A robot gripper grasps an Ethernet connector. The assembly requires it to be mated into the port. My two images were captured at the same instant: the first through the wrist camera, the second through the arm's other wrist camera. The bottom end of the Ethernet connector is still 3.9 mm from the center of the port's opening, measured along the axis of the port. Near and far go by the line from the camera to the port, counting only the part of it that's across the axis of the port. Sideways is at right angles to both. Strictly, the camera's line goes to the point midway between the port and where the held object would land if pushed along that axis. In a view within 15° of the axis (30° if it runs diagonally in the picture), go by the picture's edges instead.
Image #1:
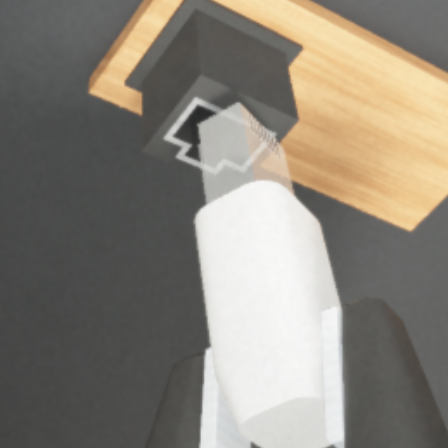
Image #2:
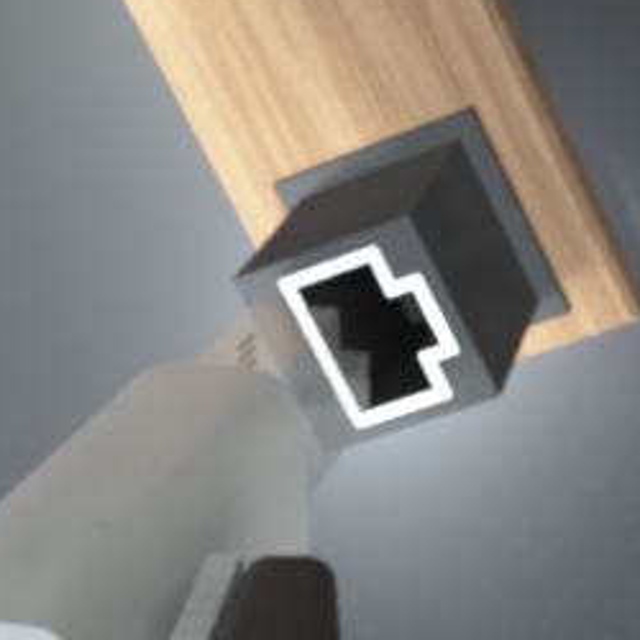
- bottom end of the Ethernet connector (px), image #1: [241, 134]
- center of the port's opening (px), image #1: [220, 136]
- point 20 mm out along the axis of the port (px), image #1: [230, 242]
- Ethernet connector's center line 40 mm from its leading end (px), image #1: [294, 409]
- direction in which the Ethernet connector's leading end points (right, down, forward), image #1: [-0.16, -0.66, 0.74]
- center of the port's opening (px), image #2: [365, 338]
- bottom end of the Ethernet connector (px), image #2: [299, 377]
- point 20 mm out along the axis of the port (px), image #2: [273, 487]
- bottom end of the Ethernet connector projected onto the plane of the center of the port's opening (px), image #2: [316, 351]
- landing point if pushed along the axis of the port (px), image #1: [239, 116]

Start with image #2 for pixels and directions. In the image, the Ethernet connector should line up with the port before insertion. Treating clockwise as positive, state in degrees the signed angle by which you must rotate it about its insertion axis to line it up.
-24°

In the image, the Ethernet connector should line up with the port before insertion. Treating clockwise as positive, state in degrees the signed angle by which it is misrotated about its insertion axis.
+24°

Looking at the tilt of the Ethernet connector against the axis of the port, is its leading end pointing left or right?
right

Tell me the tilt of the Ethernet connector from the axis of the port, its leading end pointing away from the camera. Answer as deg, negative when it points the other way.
5

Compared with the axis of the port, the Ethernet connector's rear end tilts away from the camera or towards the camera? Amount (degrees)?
towards, 5°

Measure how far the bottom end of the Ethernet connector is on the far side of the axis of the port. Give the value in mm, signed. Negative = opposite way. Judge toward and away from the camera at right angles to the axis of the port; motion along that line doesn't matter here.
3.4

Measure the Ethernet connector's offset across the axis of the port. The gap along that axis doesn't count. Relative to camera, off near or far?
Far

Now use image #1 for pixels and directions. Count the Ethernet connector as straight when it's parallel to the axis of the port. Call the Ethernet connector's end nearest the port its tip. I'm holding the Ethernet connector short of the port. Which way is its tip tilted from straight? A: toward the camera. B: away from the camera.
A
